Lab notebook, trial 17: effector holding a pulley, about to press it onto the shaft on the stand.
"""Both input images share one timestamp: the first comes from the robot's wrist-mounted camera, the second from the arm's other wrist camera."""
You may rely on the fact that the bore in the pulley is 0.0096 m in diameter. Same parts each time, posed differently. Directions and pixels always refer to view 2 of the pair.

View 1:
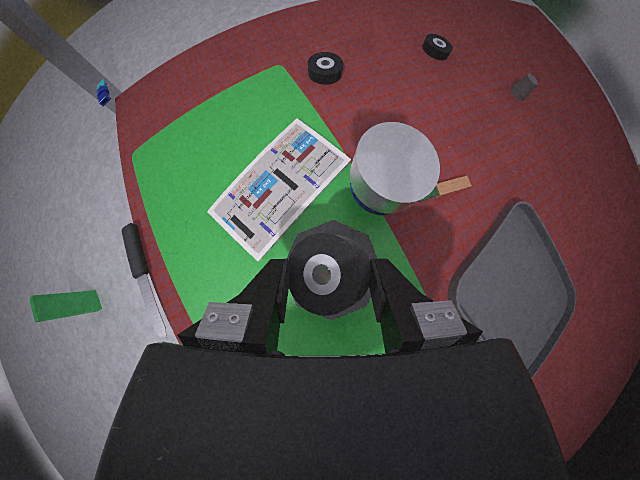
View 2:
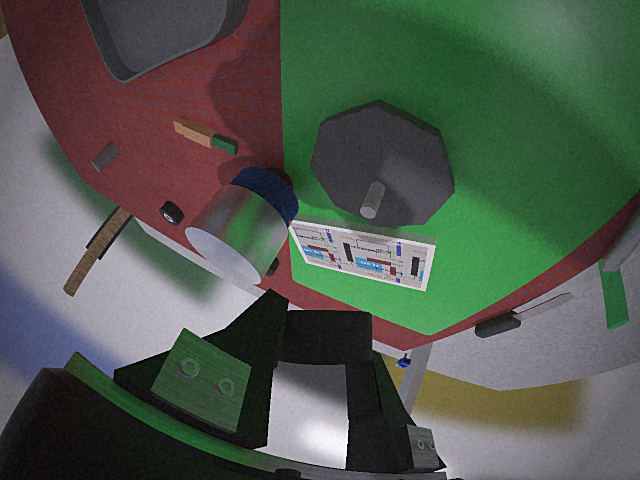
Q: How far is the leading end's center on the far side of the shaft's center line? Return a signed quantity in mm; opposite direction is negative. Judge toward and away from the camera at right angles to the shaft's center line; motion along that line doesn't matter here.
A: -4.6
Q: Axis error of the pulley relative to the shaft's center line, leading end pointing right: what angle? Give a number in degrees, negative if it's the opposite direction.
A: -24
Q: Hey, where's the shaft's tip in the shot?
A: (367, 212)
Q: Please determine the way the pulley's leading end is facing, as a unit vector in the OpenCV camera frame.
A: [0.01, -0.94, 0.34]

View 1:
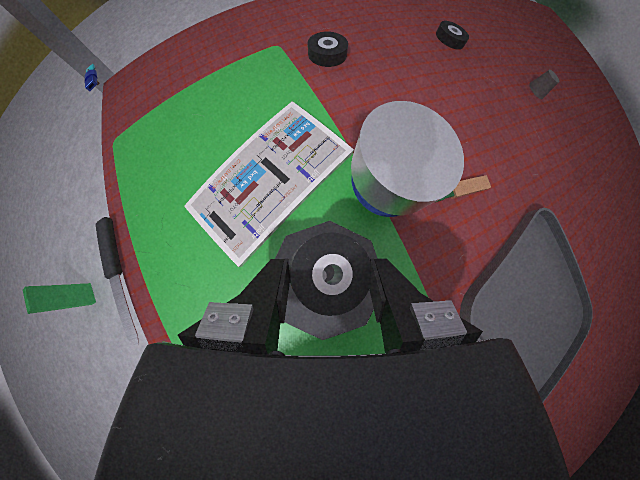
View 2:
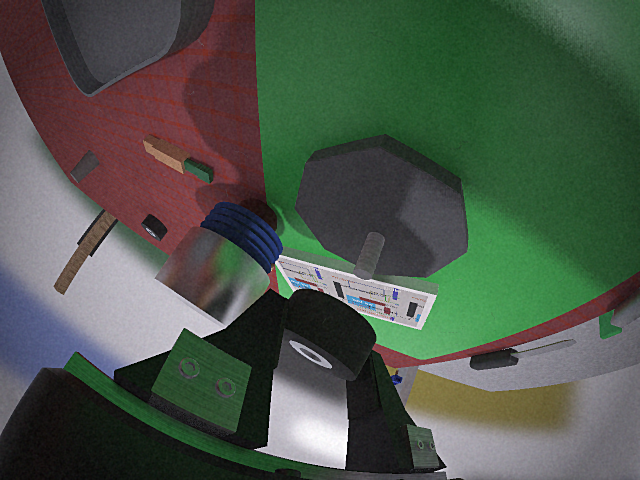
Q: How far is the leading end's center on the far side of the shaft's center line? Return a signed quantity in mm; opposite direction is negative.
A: 0.6
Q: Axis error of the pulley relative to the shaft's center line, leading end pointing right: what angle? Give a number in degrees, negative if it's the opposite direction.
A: 8
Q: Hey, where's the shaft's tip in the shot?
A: (362, 274)
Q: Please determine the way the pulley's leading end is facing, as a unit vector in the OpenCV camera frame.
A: [0.52, -0.66, 0.54]

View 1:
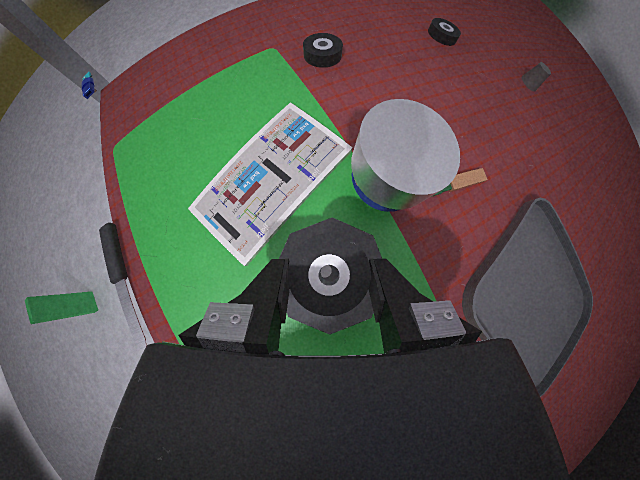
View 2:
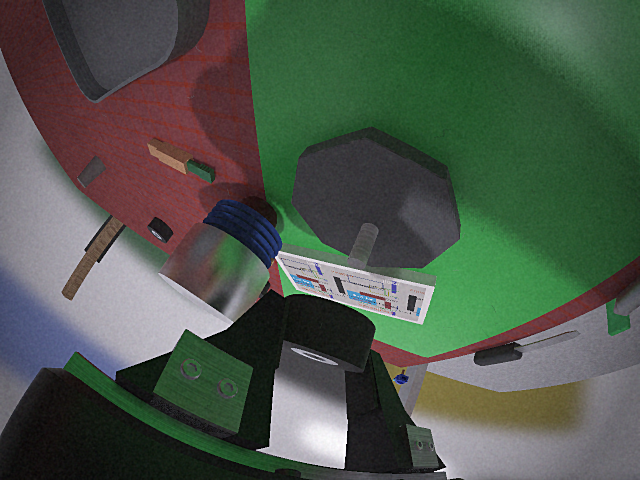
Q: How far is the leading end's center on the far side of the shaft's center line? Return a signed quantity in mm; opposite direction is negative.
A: -1.0
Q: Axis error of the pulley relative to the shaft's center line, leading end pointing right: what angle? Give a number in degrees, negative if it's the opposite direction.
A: -4
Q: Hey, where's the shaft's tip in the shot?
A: (356, 263)
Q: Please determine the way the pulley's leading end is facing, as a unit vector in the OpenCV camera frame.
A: [0.33, -0.79, 0.51]

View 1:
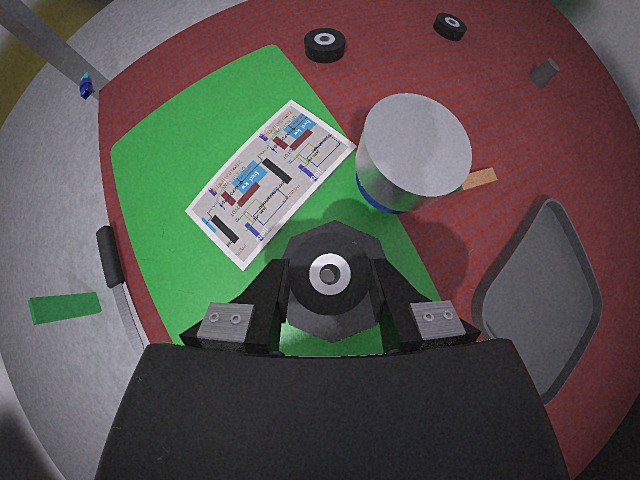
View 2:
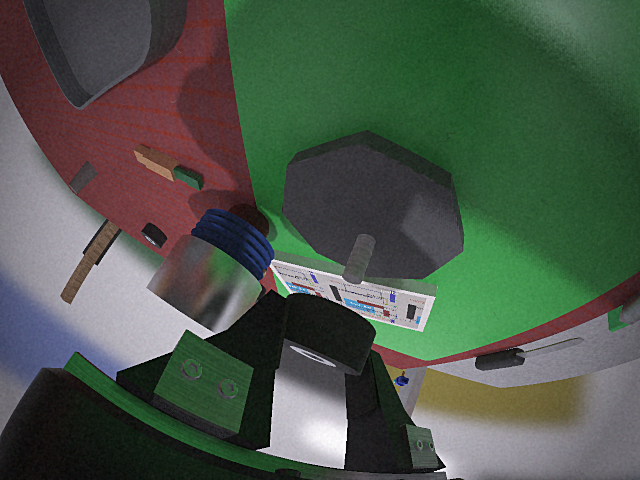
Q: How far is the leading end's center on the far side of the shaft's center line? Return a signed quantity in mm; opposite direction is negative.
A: 2.6
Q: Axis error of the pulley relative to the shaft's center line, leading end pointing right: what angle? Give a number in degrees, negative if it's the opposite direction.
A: 1
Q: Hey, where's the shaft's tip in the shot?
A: (351, 279)
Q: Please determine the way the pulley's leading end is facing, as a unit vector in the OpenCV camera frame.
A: [0.40, -0.77, 0.49]

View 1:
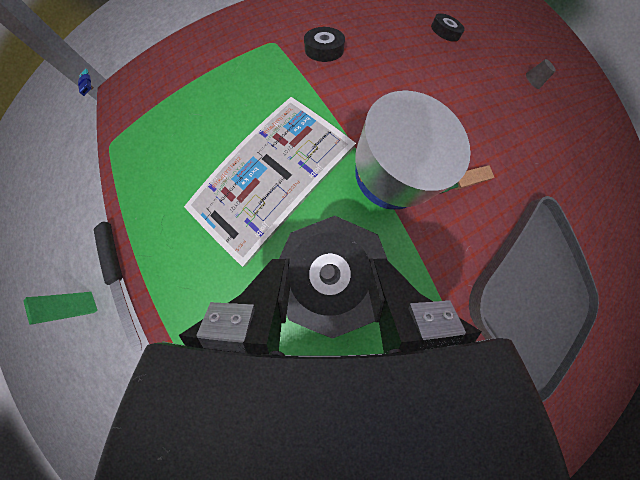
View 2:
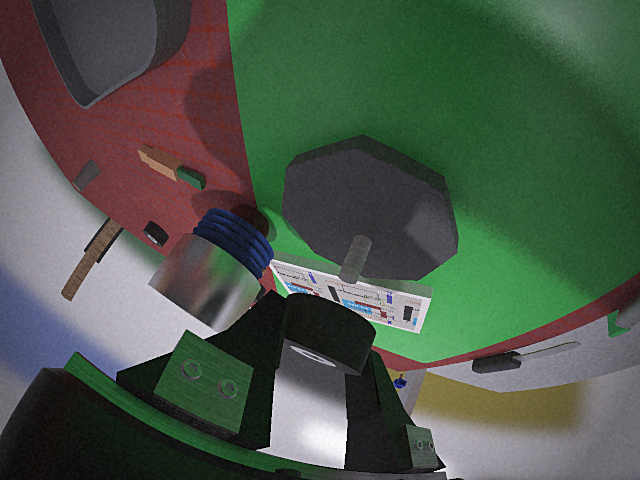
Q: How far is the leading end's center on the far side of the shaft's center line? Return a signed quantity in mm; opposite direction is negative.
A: 0.0
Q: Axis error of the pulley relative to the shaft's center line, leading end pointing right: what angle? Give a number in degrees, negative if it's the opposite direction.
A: 0
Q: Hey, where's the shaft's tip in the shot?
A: (347, 278)
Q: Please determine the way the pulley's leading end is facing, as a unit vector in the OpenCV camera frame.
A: [0.40, -0.77, 0.49]

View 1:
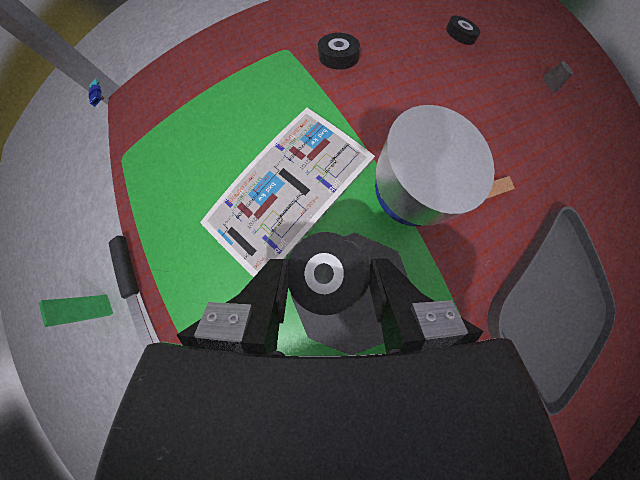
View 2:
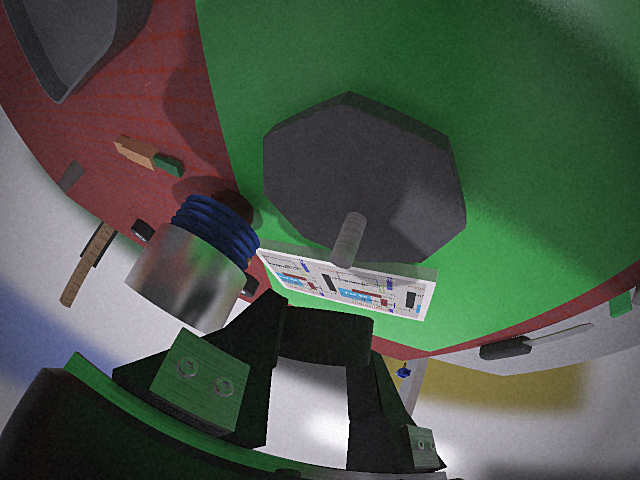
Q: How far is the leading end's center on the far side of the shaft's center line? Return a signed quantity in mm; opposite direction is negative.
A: 13.9
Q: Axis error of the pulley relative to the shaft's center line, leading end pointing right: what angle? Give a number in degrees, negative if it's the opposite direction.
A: -13
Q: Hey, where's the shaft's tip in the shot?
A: (340, 262)
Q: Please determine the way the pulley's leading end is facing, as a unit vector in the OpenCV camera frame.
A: [0.14, -0.93, 0.35]
